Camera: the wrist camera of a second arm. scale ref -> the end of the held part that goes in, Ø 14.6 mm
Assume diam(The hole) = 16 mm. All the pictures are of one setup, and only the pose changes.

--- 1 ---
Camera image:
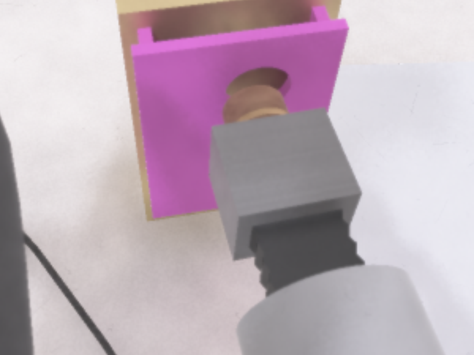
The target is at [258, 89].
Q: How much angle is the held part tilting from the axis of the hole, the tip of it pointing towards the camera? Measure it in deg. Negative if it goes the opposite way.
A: -2

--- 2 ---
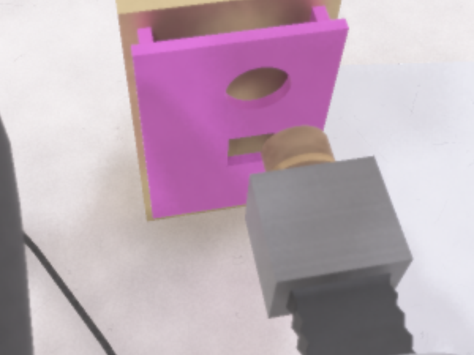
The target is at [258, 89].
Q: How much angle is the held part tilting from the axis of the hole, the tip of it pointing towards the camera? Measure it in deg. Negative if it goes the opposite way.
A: 0

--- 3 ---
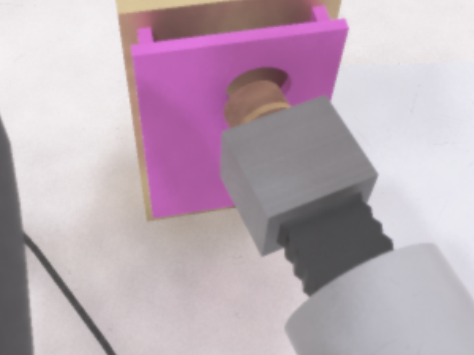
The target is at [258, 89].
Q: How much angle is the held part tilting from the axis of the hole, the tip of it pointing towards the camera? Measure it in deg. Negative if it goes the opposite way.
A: 3

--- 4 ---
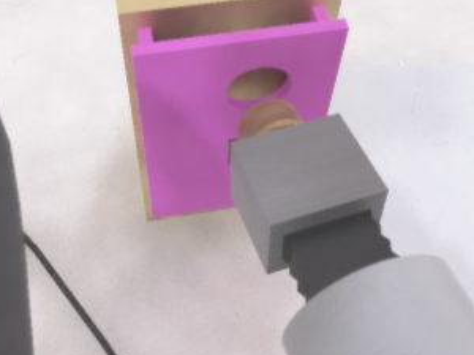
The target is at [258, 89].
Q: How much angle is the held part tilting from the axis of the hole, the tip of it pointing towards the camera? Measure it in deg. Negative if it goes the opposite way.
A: -5

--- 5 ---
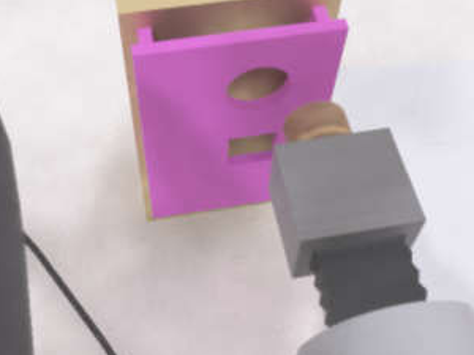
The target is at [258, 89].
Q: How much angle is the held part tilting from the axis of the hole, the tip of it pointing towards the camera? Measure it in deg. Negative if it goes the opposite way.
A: 0
